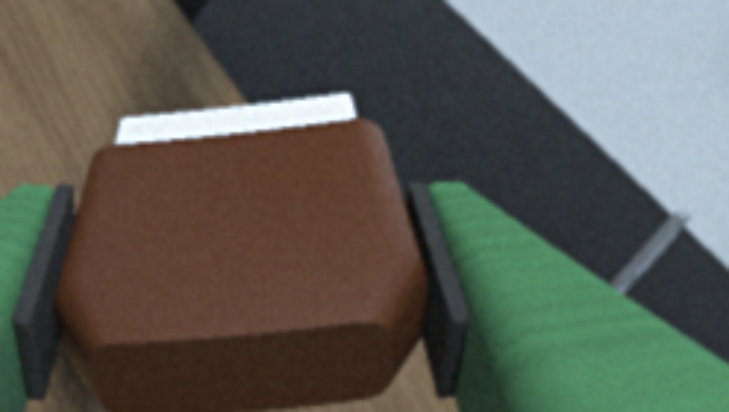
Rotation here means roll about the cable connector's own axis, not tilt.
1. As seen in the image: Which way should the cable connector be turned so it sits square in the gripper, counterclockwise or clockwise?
Clockwise
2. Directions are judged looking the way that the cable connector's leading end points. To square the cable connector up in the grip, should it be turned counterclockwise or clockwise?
Clockwise
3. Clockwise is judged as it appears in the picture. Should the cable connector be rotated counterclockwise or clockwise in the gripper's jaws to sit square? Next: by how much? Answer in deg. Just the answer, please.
7 degrees clockwise
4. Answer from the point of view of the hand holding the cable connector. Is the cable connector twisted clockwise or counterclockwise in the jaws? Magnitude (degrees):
7 degrees counterclockwise
